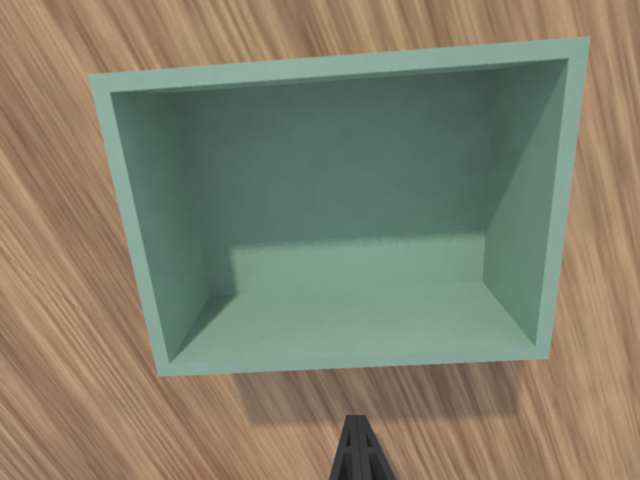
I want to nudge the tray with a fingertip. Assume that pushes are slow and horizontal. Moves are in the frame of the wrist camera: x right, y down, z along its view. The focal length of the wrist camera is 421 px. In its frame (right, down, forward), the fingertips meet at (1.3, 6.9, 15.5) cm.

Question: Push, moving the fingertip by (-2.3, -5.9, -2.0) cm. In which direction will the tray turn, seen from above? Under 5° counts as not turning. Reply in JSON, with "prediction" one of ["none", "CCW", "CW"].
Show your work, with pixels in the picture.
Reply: The push goes from (355, 426) to (290, 269).
In the picture, it goes mostly up.
The center of mass is at (339, 203). Projected to the push's height, it's at (340, 207).
The push's line passes left of the center of mass.
Pushing up, left of the center of mass, turns it clockwise.
Answer: {"prediction": "CW"}

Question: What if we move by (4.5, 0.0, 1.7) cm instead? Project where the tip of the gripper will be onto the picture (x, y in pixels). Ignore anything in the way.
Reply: (461, 407)

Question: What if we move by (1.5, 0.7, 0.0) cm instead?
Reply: (397, 445)
